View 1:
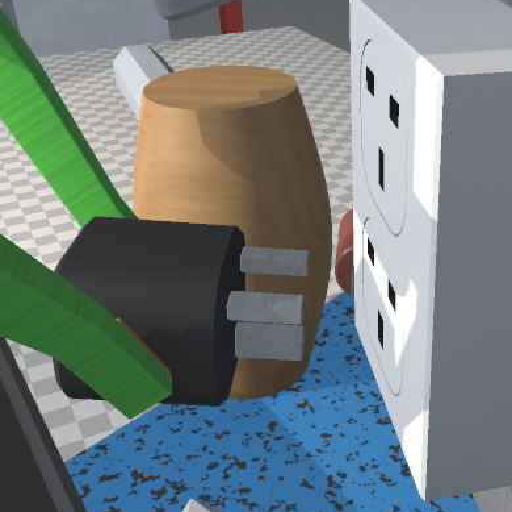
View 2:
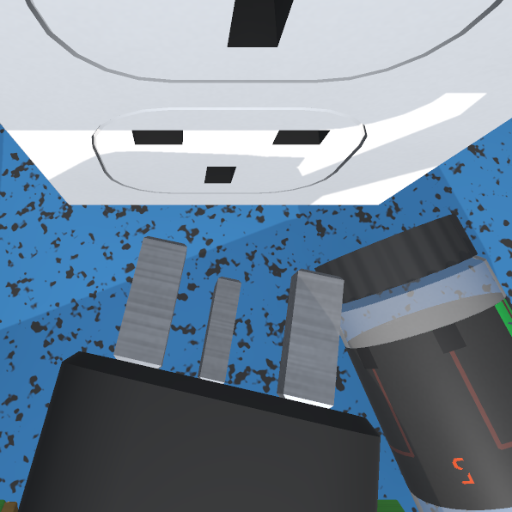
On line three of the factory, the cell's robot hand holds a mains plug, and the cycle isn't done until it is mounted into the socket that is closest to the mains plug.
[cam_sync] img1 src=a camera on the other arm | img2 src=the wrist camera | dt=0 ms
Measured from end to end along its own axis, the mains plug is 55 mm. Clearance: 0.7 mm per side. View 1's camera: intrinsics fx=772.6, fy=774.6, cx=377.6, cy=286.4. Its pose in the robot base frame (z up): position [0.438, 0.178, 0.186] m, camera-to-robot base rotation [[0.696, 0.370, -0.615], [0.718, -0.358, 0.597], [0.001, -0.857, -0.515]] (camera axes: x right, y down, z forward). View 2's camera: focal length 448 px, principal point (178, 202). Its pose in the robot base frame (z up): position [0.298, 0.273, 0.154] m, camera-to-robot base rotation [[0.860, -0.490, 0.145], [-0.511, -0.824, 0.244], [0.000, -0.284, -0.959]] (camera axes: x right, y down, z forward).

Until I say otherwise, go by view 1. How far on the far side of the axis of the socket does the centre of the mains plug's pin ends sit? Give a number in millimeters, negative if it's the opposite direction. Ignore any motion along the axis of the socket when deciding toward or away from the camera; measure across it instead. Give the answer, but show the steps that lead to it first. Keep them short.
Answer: View 1: tip at (304, 318), socket at (380, 305)
View 2: tip at (232, 273), socket at (223, 160)
Let g be the gap along the axis, d the offset away from view 1's camera, and s the offset downward in view 1
s ≈ 0.9 mm
In view 1 it looks 19.1 mm out along the axis: 0.98 g + 0.2 d = 19.1
In view 2 it looks 1.0 mm across the axis (right is positive): -0.89 d + 0.46 s = 1.0
Solving: g = 19.6 mm, d = -0.7 mm
Answer: -0.7
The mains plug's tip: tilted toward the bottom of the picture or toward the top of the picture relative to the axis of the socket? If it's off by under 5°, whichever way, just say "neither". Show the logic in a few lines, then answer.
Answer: Tip at (304, 318)
30 mm back along its center line: (182, 310)
If it were straight, that would be at (181, 334)
The difference has a component of 23.5 px toward the top of the picture
At about 4.13 px/mm, that's 23.5 / 4.13 = 5.7 mm
Its tail end leans asin(5.7 / 30) = 11° that way, so its tip points toward the bottom of the picture
Answer: Down
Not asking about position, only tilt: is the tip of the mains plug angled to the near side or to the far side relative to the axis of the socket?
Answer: Near side
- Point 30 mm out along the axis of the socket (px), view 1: (262, 320)
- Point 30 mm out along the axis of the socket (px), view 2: (228, 339)
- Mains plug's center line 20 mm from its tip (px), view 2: (209, 403)
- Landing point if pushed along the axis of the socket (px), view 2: (229, 161)
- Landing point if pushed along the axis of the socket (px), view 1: (381, 308)
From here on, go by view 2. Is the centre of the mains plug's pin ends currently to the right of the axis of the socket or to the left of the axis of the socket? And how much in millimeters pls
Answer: Right, 1.0 mm
